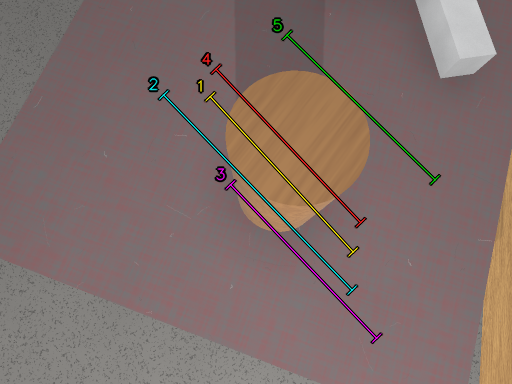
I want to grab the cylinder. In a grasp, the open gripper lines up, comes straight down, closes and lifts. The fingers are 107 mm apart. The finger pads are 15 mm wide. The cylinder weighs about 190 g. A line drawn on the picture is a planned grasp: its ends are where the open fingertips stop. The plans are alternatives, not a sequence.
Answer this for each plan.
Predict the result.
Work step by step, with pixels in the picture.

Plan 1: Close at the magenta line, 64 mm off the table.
Open fingertips: (230, 184) and (376, 338)
Way in: a finger hits the cylinder at (233, 148).
Answer: A finger hits the cylinder on the way in.

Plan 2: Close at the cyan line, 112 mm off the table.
Open fingertips: (163, 95) and (352, 290)
Way in: clear.
Between the pads: nothing. They close 6 mm short of it.
Answer: The fingers miss it, and close on air.

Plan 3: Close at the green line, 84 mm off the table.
Open fingertips: (287, 35) and (435, 179)
Way in: clear.
Between the pads: nothing. They close 5 mm to the side of it.
Answer: The fingers miss it, and close on air.
